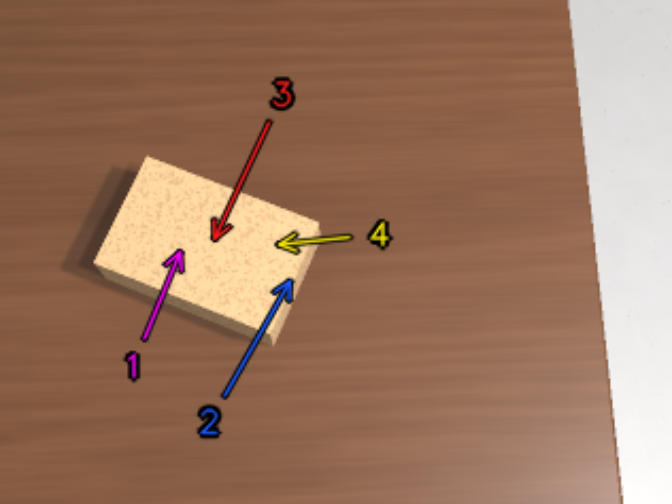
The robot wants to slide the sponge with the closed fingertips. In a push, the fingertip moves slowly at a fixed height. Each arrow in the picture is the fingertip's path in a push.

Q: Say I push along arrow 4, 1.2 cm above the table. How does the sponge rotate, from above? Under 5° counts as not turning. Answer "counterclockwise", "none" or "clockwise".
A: none
